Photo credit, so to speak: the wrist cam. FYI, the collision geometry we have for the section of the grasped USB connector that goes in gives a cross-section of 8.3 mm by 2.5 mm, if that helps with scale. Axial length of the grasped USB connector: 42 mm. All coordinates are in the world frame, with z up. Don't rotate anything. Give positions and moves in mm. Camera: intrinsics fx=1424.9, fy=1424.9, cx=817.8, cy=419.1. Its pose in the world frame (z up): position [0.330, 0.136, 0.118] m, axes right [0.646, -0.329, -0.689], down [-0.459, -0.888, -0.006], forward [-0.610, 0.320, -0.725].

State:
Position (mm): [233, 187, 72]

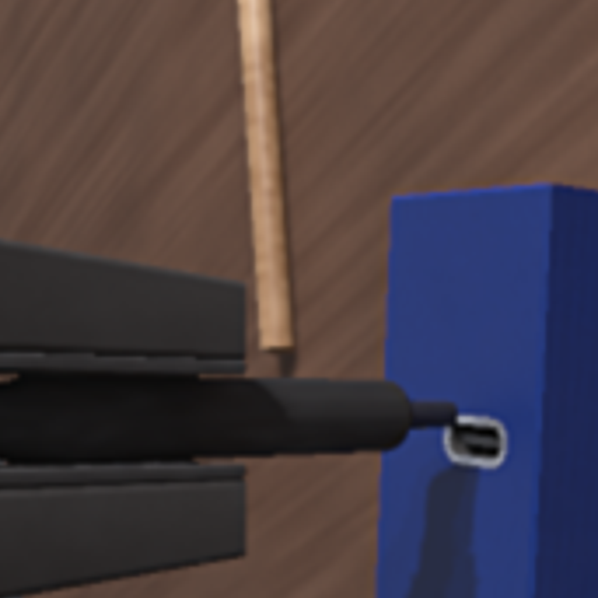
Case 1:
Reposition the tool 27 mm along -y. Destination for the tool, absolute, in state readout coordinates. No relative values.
[233, 160, 72]
